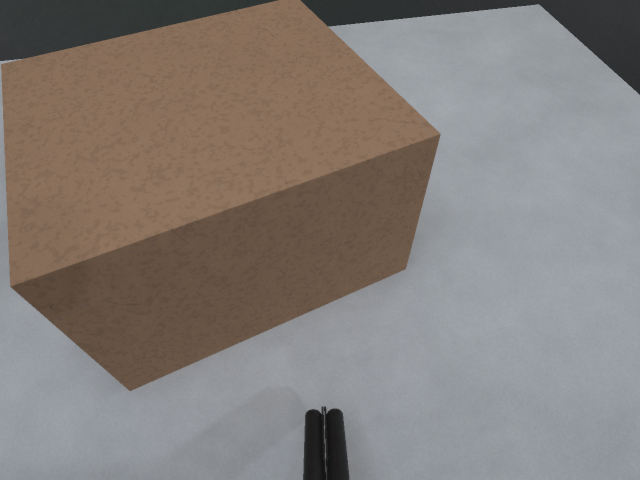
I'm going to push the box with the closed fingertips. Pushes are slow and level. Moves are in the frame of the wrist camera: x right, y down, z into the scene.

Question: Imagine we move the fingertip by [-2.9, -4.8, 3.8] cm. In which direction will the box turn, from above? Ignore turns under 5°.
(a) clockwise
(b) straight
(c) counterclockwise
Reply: b

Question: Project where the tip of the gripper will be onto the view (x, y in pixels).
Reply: [250, 259]

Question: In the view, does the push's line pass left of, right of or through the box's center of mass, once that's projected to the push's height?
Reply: Through it
